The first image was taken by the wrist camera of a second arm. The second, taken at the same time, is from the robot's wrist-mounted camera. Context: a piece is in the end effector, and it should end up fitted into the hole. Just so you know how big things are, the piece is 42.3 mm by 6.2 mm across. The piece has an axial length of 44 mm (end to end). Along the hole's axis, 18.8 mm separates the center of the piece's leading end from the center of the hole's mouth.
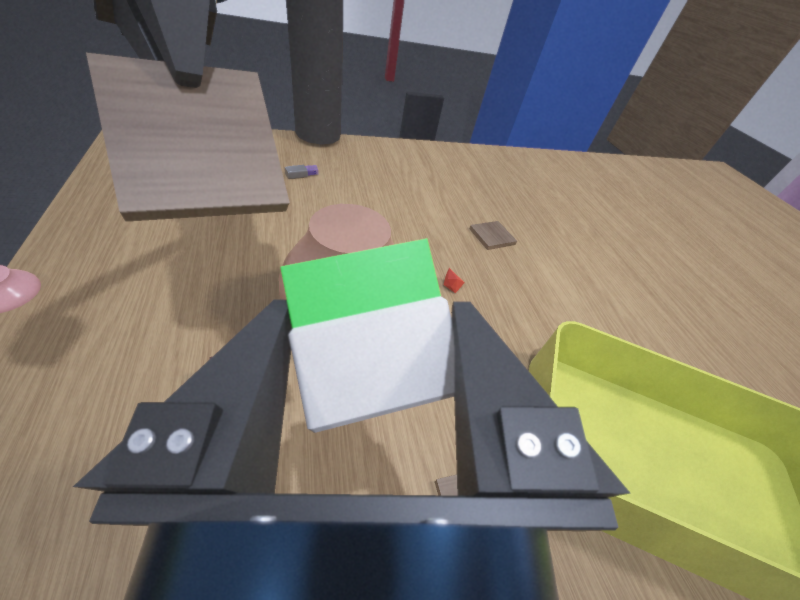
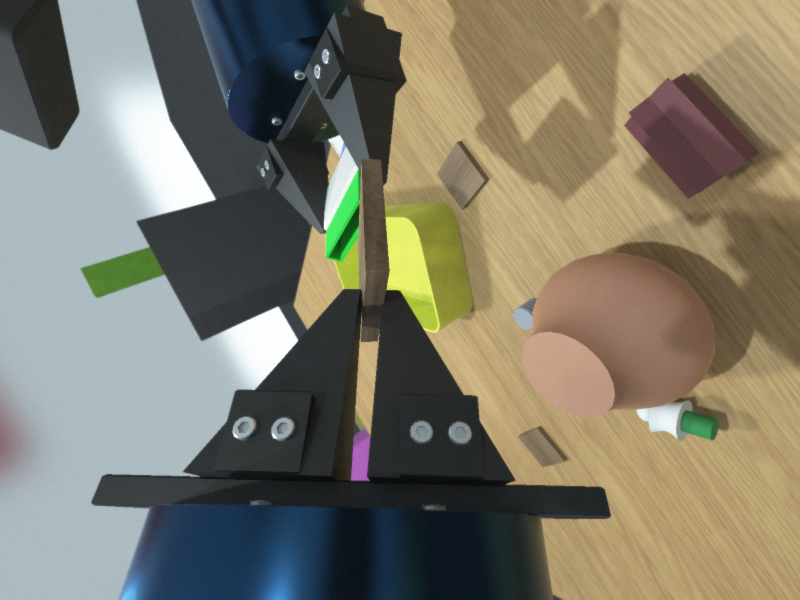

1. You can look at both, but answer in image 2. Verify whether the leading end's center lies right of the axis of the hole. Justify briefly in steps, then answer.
Leading end at (368, 208), hole at (349, 234)
Gap along the axis ≈ 18.8 mm
Pushed straight in, it lands at (367, 172)
Its miss has a component of 18.2 px right
Scale that way ≈ 2.31 px/mm
Offset = 18.2 / 2.31 = 7.9 mm
So: yes
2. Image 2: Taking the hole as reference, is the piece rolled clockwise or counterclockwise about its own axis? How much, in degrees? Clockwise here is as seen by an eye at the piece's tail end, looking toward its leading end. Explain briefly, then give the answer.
Across its leading end, its midline runs from (359, 207) to (376, 208)
Matched to the hole, that would run from (360, 205) to (375, 210)
So it's rolled about 21° counterclockwise
So: counterclockwise, 21 degrees
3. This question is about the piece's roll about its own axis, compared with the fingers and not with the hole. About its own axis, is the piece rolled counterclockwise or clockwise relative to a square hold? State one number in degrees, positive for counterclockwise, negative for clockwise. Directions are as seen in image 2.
-7
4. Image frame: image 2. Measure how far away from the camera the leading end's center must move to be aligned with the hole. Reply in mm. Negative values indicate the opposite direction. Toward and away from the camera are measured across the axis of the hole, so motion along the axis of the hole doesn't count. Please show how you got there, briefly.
Image 2: leading end at (368, 208), hole at (349, 234)
Image 1: leading end at (213, 212), hole at (356, 255)
Let g be the gap along the axis, d the offset away from image 2's camera, and s the offset to the right in image 2
s ≈ 7.9 mm
In image 2 it looks -9.7 mm out along the axis: 0.76 g + 0.64 d - 0.02 s = -9.7
In image 1 it looks 20.2 mm out along the axis: 0.97 g - 0.1 d - 0.22 s = 20.2
Solving: g = 18.8 mm, d = -37.2 mm
So: 37.2
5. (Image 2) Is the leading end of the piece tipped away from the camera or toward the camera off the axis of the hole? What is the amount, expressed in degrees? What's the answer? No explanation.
away, 2 degrees
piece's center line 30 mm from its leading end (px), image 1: (191, 115)
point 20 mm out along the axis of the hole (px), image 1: (342, 195)
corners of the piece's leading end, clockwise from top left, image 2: (361, 158), (381, 159), (372, 246), (358, 245)
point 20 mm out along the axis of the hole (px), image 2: (348, 268)
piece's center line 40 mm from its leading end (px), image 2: (372, 300)
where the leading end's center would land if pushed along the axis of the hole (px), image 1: (225, 275)
